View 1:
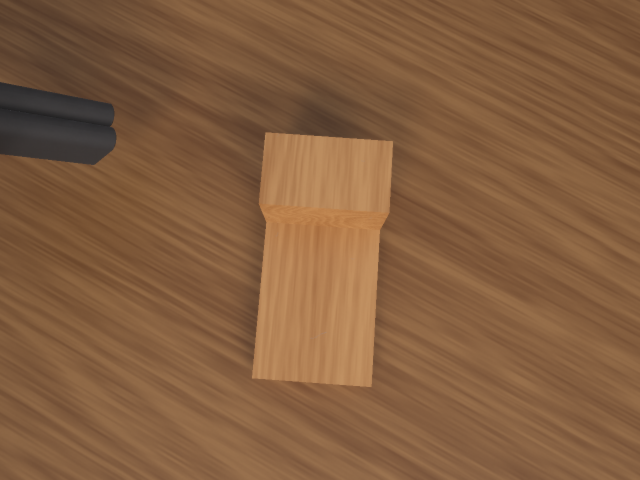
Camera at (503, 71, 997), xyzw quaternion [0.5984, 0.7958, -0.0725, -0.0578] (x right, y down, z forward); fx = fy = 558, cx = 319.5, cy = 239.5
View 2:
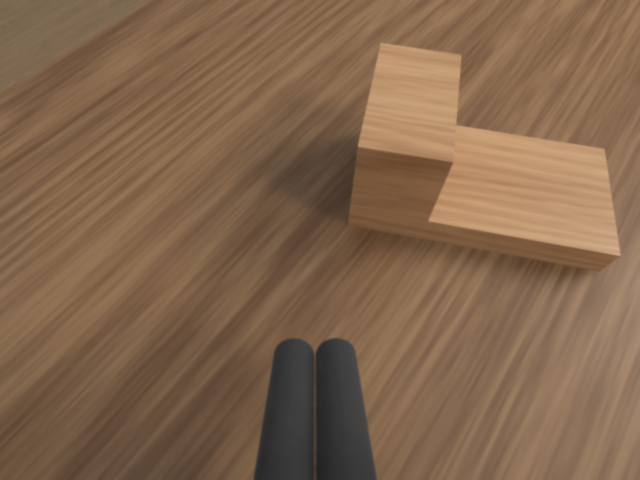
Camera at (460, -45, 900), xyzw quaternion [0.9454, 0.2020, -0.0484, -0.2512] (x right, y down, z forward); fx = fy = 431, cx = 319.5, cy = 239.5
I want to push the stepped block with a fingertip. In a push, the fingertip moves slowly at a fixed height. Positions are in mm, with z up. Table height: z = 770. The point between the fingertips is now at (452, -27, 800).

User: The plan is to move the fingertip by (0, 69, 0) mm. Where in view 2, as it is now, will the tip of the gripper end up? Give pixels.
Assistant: (410, 163)

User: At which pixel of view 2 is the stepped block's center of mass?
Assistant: (447, 164)

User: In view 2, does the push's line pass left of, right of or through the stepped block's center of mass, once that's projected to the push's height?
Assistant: Left of it

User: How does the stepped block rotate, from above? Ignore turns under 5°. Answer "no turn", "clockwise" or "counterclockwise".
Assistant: clockwise

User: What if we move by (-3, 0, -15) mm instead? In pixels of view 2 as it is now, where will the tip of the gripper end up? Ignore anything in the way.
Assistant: (305, 390)

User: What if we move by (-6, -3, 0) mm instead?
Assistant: (284, 384)
